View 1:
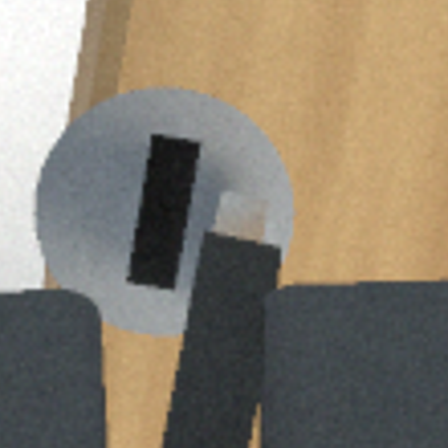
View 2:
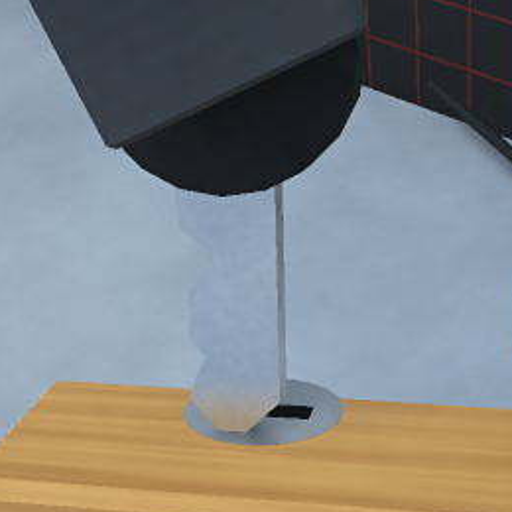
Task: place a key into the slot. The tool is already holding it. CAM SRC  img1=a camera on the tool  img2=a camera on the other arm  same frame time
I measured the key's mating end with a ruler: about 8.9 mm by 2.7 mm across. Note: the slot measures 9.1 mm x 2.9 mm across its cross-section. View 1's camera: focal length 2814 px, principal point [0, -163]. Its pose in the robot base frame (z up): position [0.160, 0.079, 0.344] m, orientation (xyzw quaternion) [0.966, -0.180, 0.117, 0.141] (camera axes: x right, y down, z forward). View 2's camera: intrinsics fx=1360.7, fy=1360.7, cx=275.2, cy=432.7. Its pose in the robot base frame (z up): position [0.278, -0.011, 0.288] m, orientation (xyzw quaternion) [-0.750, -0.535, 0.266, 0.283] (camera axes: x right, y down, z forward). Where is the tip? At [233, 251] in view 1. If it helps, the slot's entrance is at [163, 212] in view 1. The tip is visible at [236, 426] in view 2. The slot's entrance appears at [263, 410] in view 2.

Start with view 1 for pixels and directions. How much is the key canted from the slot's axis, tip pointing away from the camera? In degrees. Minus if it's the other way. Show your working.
Tip at [233, 251]
20 mm back along its center line: [211, 384]
If it were straight, that would be at [245, 386]
The difference has a component of 3.1 px toward the camera
At about 18.82 px/mm, that's 3.1 / 18.82 = 0.2 mm
Its back end leans asin(0.2 / 20) = 1° that way, so its tip points away from the camera
So: 1
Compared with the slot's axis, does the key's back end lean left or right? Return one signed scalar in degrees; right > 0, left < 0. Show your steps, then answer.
Tip at [233, 251]
20 mm back along its center line: [211, 384]
If it were straight, that would be at [245, 386]
The difference has a component of 34.4 px left
At about 19.99 px/mm, that's 34.4 / 19.99 = 1.7 mm
Its back end leans asin(1.7 / 20) = 5° that way, so its tip points right
So: -5
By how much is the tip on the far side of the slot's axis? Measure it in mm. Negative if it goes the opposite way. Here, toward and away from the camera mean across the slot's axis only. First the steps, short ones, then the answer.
View 1: tip at [233, 251], slot at [163, 212]
View 2: tip at [236, 426], slot at [263, 410]
Let g be the gap along the axis, d the offset away from view 1's camera, and s the offset to the right in view 1
s ≈ 3.8 mm
In view 1 it looks 2.3 mm out along the axis: 0.32 g + 0.95 d - 0.03 s = 2.3
In view 2 it looks -1.3 mm out along the axis: 0.91 g + 0.01 d - 0.42 s = -1.3
Solving: g = 0.3 mm, d = 2.4 mm
So: 2.4
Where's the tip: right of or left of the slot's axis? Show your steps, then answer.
Tip at [233, 251], slot at [163, 212]
Gap along the axis ≈ 0.3 mm
Pushed straight in, it lands at [233, 249]
Its miss has a component of 67.3 px right
Scale that way ≈ 17.54 px/mm
Offset = 67.3 / 17.54 = 3.8 mm
So: right
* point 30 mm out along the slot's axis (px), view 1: [168, 421]
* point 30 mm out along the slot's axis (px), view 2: [250, 82]
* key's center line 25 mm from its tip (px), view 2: [226, 145]
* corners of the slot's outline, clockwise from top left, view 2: [220, 400], [314, 407], [308, 420], [212, 413]
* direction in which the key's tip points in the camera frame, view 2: [0.02, 0.93, 0.35]
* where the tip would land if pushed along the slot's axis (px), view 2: [236, 428]
